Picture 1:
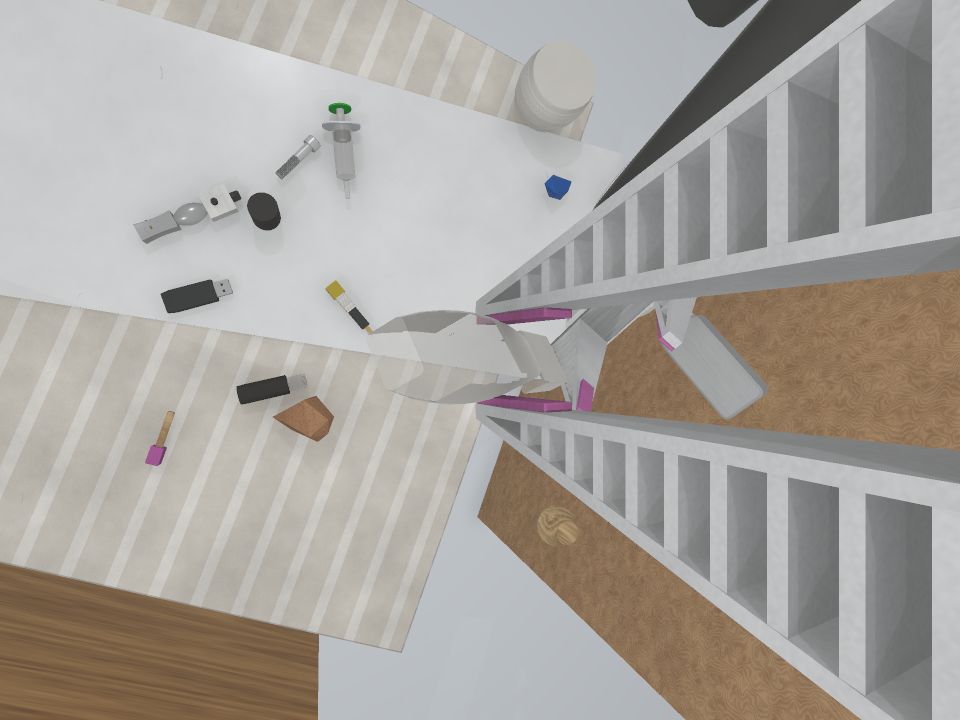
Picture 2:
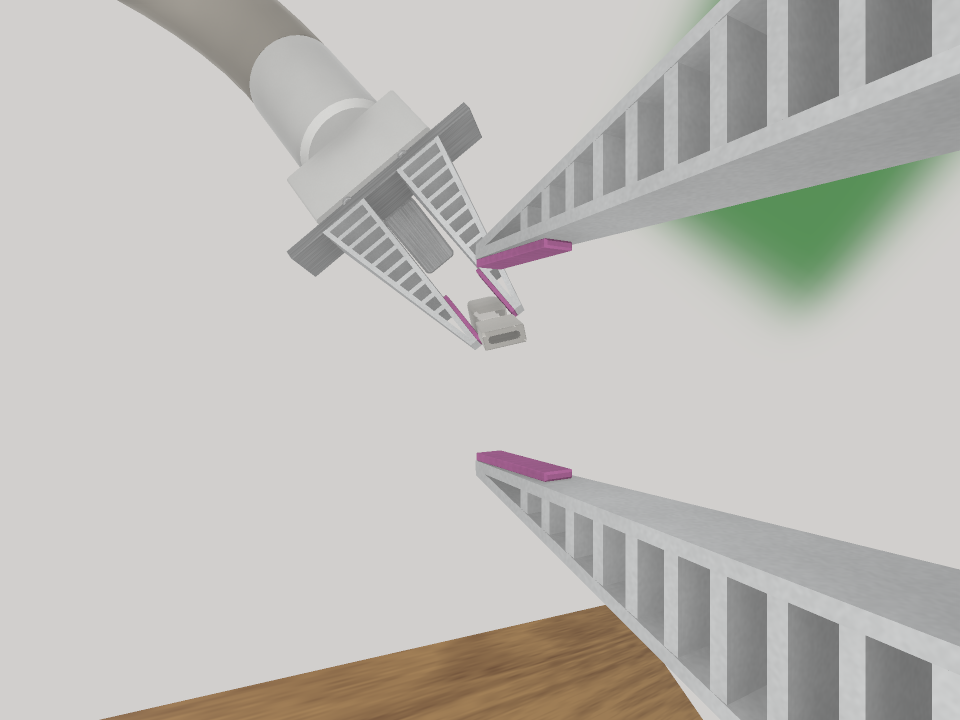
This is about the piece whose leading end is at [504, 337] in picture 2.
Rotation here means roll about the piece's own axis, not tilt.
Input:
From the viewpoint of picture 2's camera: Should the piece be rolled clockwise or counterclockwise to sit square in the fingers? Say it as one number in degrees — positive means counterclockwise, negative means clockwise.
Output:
+27

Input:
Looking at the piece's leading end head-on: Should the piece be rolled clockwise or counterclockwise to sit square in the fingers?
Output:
Counterclockwise

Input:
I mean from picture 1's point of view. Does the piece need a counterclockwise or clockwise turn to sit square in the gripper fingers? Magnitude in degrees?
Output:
27° clockwise

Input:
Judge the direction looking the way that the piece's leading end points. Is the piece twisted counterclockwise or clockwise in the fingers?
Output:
Counterclockwise
